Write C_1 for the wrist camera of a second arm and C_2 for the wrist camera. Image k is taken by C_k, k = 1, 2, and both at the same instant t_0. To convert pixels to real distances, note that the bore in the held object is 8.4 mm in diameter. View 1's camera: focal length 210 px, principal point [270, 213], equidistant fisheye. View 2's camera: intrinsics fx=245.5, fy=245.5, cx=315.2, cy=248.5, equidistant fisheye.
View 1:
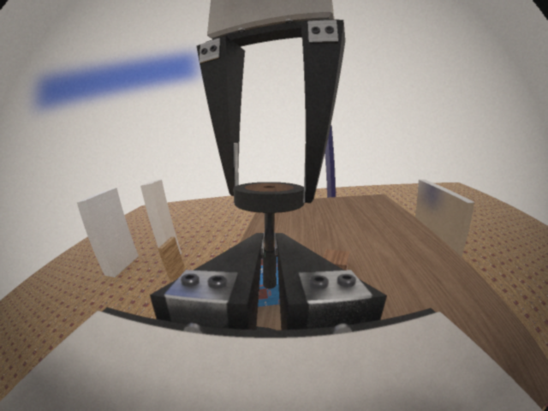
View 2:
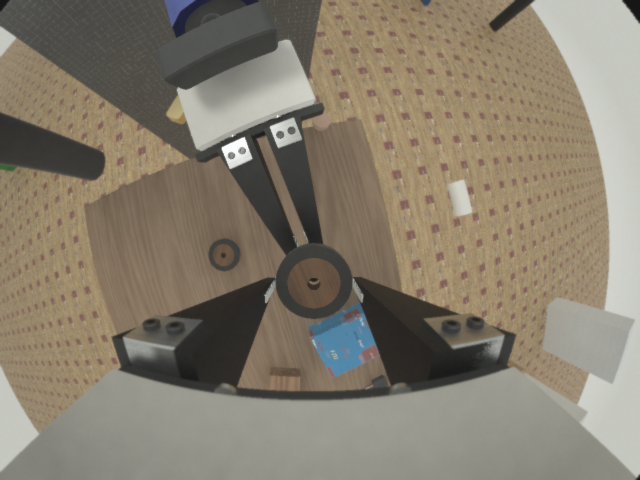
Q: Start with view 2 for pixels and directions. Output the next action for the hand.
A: It's lined up and straight, so push it straight on.
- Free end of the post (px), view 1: [269, 212]
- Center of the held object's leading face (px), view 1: [269, 203]
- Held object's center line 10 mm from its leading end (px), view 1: [269, 189]
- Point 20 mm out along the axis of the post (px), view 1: [269, 184]
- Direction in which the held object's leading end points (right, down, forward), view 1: [0.00, 0.96, 0.29]
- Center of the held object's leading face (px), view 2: [313, 278]
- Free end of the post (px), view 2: [313, 276]
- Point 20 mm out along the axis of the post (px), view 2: [313, 284]
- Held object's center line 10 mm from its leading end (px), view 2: [314, 283]
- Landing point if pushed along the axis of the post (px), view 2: [313, 276]
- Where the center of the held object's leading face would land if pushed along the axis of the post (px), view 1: [269, 212]
